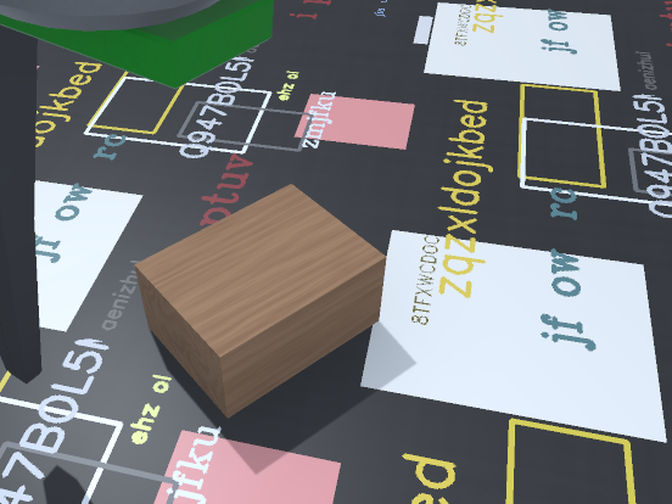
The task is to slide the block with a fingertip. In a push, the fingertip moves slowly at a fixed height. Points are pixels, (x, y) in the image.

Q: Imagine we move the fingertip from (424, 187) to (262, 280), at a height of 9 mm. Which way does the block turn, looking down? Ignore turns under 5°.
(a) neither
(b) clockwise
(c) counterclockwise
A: c

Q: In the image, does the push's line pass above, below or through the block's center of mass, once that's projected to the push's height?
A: Above it

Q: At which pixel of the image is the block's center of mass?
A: (261, 293)

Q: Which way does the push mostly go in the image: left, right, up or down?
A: left
